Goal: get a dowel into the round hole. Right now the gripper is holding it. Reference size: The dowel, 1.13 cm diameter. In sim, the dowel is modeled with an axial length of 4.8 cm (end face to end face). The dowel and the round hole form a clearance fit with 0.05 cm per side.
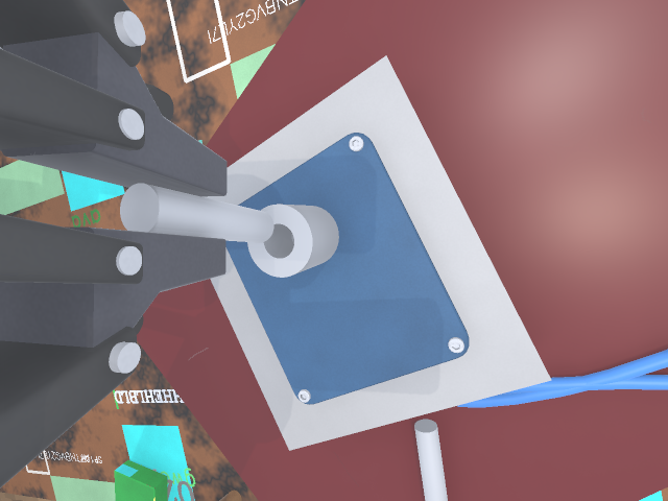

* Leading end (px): (259, 226)
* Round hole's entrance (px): (278, 241)
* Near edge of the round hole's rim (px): (294, 239)
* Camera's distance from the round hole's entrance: 11.7 cm
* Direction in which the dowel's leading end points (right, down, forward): [0.33, 0.01, 0.95]
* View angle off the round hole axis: 29 degrees
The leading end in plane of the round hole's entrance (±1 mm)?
Yes
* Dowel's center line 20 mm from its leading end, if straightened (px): (223, 229)
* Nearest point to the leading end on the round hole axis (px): (277, 241)
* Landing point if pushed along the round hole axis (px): (261, 226)
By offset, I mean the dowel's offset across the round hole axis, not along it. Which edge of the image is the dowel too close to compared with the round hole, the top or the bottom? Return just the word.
top
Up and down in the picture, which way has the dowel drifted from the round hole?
Up
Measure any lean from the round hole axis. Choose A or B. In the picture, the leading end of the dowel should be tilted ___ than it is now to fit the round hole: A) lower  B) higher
B
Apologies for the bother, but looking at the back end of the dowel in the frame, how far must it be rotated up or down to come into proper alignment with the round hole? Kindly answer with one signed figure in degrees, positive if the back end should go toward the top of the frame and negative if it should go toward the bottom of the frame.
-7°
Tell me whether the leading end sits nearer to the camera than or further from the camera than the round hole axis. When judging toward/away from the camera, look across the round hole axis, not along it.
Further
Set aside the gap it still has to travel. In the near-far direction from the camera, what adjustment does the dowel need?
Move it nearer the camera.
